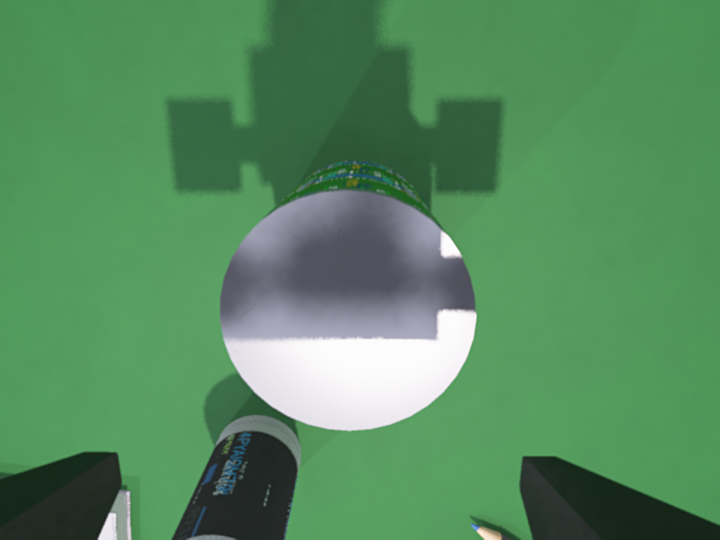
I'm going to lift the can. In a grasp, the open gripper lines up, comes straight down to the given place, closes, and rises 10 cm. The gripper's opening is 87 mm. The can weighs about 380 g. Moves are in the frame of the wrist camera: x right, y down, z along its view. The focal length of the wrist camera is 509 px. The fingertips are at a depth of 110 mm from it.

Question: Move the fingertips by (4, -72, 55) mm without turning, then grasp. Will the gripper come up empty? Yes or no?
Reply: Yes

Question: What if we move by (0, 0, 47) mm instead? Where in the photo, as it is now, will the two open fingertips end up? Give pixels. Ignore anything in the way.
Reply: (191, 407) and (472, 409)

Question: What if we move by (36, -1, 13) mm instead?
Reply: (294, 441) and (652, 444)

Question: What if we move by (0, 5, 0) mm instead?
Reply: (120, 492) and (520, 496)

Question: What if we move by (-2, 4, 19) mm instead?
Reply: (146, 455) and (489, 458)

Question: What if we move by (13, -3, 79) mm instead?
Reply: (253, 375) and (487, 377)

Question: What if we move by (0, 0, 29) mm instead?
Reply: (169, 427) and (487, 429)

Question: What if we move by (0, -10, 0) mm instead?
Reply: (119, 419) and (519, 423)
